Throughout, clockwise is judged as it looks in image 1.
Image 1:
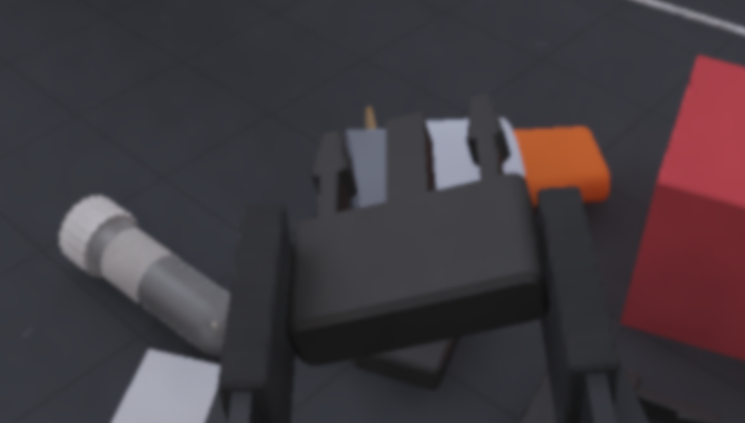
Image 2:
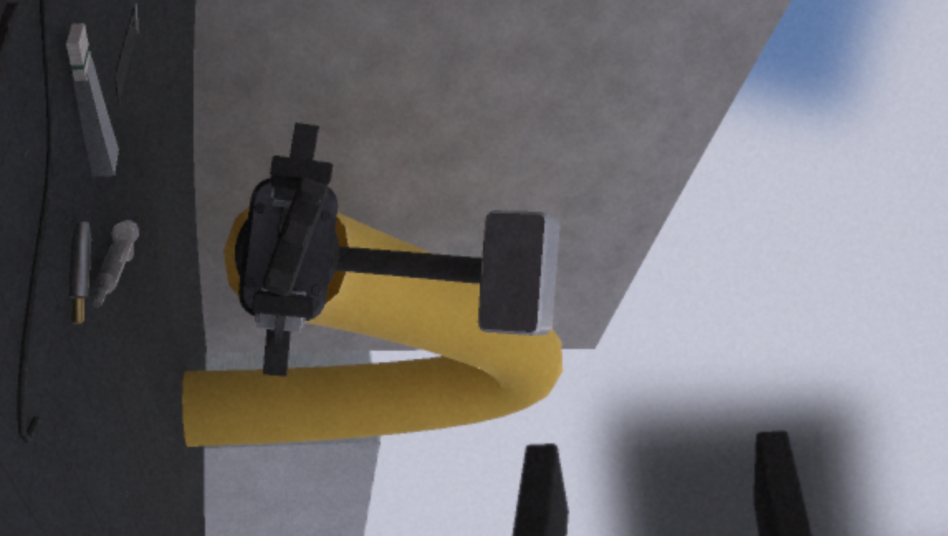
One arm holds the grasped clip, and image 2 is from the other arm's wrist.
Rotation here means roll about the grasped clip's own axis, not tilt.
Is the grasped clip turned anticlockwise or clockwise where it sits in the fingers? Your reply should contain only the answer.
Anticlockwise
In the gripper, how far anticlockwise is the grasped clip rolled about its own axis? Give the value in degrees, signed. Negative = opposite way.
13
